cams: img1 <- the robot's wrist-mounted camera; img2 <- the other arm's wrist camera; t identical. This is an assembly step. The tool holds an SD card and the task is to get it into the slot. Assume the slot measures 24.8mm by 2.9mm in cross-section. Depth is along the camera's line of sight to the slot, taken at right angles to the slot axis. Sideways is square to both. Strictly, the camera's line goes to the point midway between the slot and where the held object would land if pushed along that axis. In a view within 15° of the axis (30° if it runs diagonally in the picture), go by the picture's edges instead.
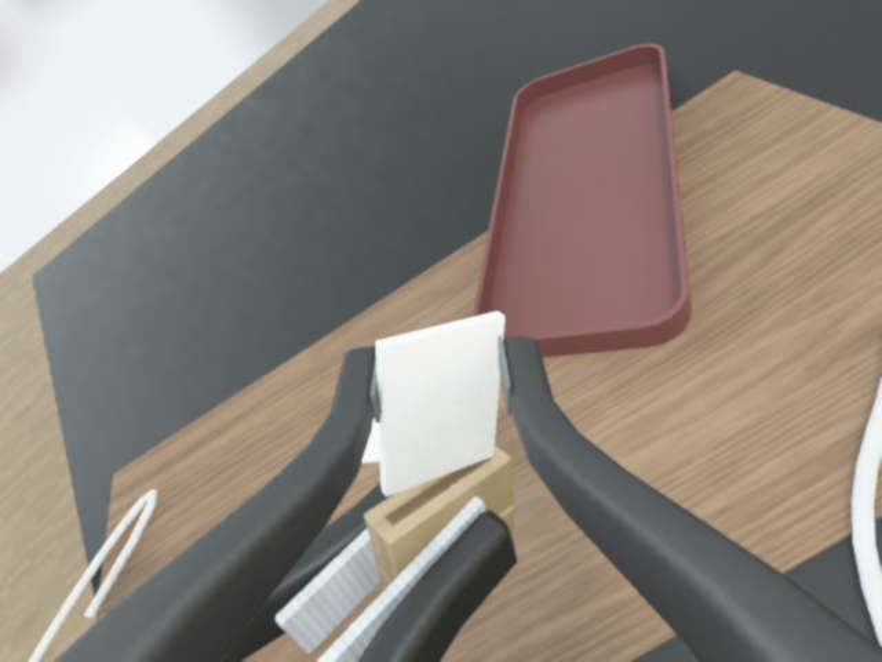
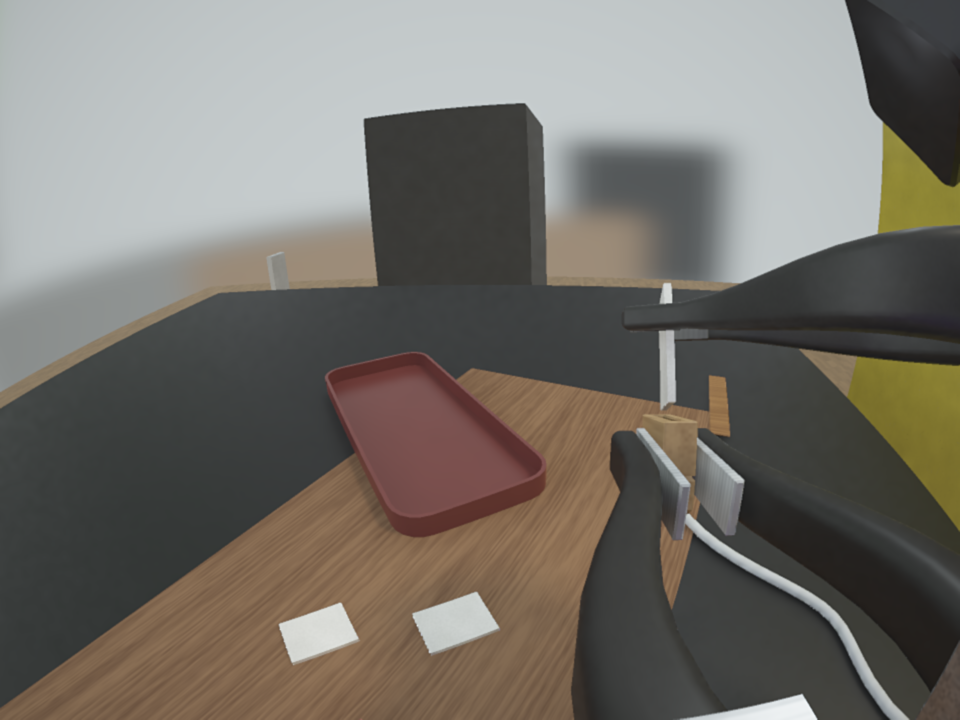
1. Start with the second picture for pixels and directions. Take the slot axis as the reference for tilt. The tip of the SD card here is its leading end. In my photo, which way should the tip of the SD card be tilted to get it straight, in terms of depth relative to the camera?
Away from the camera
